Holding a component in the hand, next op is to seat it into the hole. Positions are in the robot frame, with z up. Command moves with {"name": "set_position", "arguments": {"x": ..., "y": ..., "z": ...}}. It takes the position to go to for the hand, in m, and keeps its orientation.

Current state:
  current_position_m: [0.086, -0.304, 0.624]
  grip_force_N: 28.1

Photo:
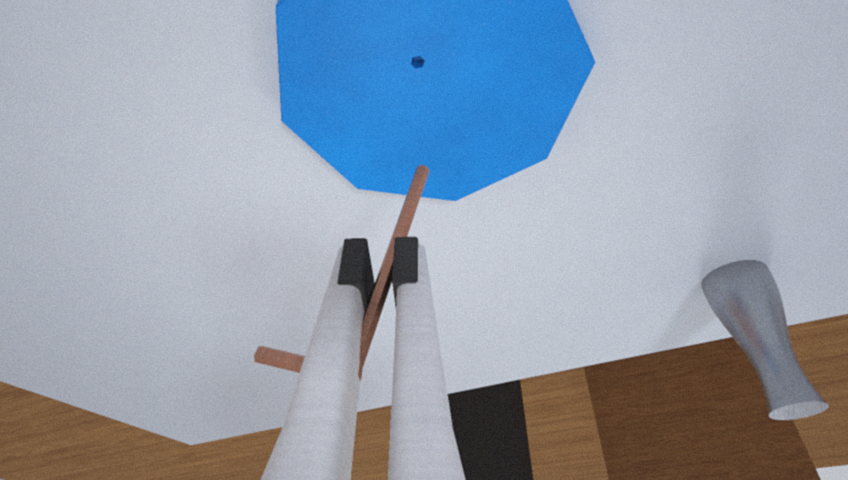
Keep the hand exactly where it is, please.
{"name": "set_position", "arguments": {"x": 0.086, "y": -0.304, "z": 0.624}}
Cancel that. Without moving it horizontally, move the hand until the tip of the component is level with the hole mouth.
{"name": "set_position", "arguments": {"x": 0.086, "y": -0.304, "z": 0.579}}
